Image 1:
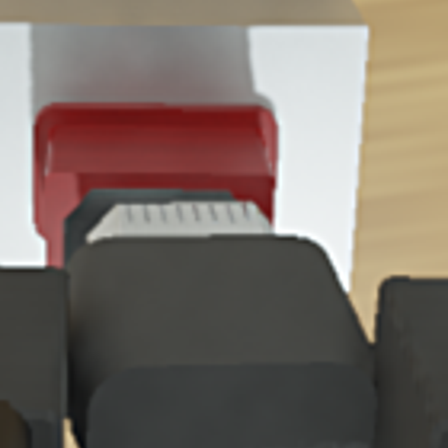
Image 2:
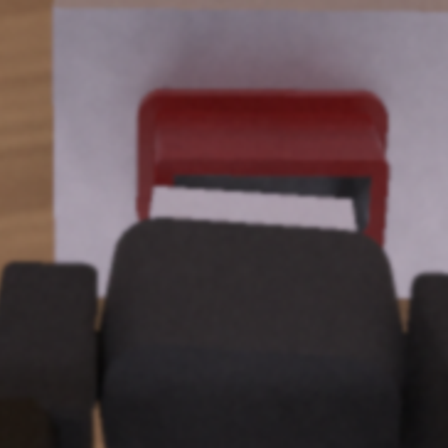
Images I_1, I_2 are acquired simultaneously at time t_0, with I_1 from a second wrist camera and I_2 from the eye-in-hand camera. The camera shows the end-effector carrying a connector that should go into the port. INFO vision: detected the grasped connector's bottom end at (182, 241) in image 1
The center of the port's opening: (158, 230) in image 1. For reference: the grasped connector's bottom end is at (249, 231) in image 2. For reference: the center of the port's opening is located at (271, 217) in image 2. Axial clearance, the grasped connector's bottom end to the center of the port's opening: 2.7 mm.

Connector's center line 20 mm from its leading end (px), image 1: (212, 357)
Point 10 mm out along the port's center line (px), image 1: (162, 281)
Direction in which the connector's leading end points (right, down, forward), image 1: [-0.09, -0.31, 0.95]
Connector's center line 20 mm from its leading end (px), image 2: (249, 346)
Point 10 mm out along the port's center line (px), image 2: (280, 268)
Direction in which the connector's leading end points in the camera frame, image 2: [0.07, -0.30, 0.95]
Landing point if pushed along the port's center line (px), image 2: (247, 218)
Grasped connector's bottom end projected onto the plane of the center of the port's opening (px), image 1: (181, 228)

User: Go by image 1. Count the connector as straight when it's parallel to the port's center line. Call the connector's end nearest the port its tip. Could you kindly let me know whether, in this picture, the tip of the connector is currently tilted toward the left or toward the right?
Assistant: The tip is tilted toward the left.

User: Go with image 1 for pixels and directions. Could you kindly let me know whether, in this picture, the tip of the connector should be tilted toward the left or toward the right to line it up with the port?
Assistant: The tip should be tilted toward the right.

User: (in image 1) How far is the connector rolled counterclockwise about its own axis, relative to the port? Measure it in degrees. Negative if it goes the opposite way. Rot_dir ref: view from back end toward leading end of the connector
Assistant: -1

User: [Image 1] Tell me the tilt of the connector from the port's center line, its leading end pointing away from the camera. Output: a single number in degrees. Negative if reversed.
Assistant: -1

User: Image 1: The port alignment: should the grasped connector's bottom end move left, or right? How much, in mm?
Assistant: 2 mm left

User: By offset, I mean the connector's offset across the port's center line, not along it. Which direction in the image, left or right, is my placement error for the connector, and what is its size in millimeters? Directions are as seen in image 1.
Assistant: Right, 2 mm
